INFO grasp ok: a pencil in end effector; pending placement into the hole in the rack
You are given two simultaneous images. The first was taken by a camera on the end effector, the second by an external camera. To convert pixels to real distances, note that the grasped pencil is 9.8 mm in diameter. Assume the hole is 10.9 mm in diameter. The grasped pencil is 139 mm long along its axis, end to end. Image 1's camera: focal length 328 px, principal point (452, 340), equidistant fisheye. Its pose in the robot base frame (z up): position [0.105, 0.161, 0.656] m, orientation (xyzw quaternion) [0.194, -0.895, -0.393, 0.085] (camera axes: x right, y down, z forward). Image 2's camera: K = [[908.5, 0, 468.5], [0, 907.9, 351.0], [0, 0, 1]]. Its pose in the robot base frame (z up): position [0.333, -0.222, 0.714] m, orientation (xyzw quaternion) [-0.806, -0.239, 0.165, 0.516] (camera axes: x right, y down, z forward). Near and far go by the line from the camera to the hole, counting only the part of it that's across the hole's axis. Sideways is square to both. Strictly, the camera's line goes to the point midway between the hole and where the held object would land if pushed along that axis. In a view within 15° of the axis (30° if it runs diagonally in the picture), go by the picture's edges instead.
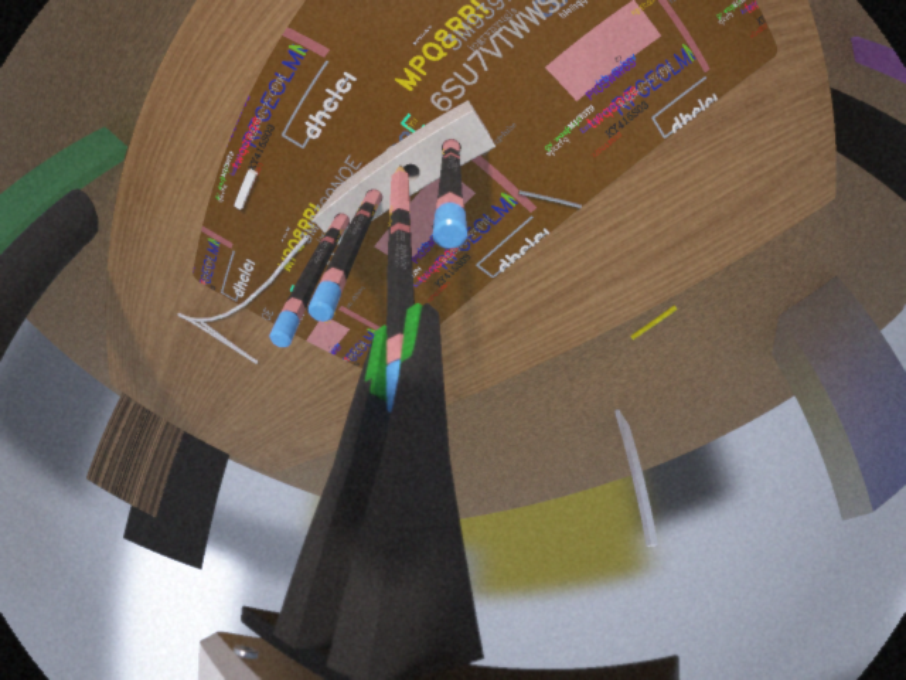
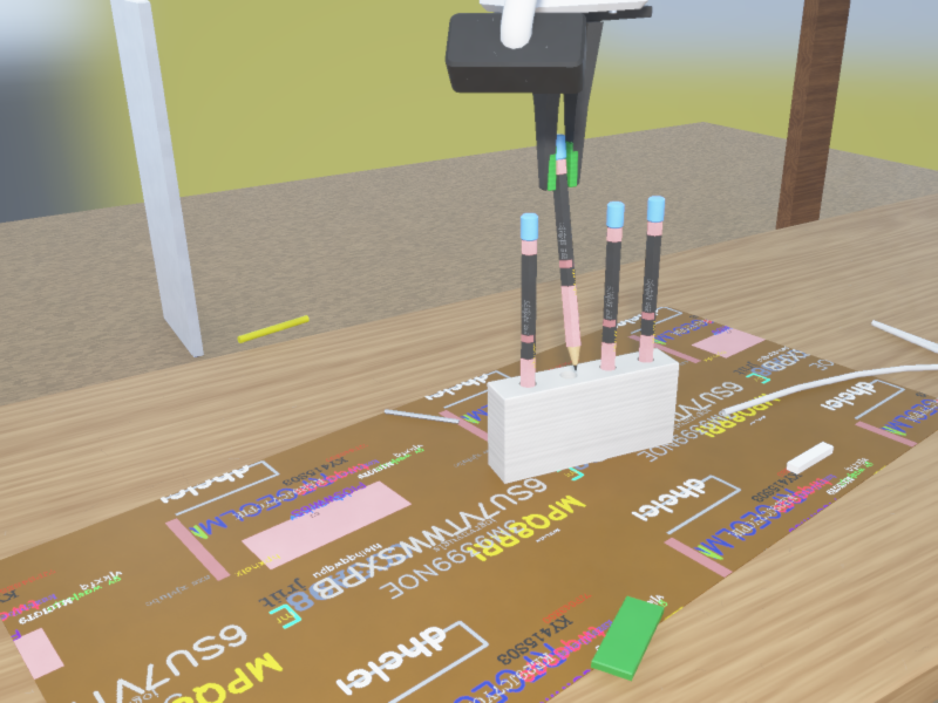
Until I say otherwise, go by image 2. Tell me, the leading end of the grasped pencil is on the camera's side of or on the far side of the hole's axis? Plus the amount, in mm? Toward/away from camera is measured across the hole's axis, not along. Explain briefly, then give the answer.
Image 2: leading end at (575, 370), hole at (568, 375)
Image 1: leading end at (400, 165), hole at (410, 172)
Let g be the gap along the axis, d the offset away from image 2's camera, and s the offset to the right in image 2
s ≈ 4.3 mm
In image 2 it looks 2.9 mm out along the axis: 0.9 g + 0.44 d = 2.9
In image 1 it looks -2.1 mm out along the axis: 0.33 g + 0.86 d + 0.39 s = -2.1
Solving: g = 6.6 mm, d = -6.9 mm
Final answer: Camera's side, 6.9 mm
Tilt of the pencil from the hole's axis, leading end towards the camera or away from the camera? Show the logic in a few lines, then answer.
Leading end at (575, 370)
50 mm back along its center line: (568, 289)
If it were straight, that would be at (578, 292)
The difference has a component of 4.7 px away from the camera
At about 0.6 px/mm, that's 4.7 / 0.6 = 7.8 mm
Its back end leans asin(7.8 / 50) = 9° that way, so its leading end points towards the camera
Final answer: Towards
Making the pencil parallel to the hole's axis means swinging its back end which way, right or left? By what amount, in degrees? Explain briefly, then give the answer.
Leading end at (575, 370)
50 mm back along its center line: (568, 289)
If it were straight, that would be at (578, 292)
The difference has a component of 9.6 px left
At about 1.72 px/mm, that's 9.6 / 1.72 = 5.6 mm
Its back end leans asin(5.6 / 50) = 6° that way, so its leading end points right
Final answer: Right, 6 degrees
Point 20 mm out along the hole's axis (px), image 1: (406, 184)
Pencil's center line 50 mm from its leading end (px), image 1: (399, 213)
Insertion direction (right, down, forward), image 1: [0.00, -0.74, 0.68]
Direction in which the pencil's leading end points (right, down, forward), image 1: [-0.12, -0.82, 0.55]
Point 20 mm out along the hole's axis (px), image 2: (569, 345)
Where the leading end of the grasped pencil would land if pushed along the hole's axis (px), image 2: (575, 380)
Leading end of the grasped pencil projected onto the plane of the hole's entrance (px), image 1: (402, 162)
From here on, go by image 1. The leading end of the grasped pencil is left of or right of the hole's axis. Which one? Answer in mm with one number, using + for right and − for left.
-7.0
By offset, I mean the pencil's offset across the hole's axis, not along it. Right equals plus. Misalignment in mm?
-7.0 mm
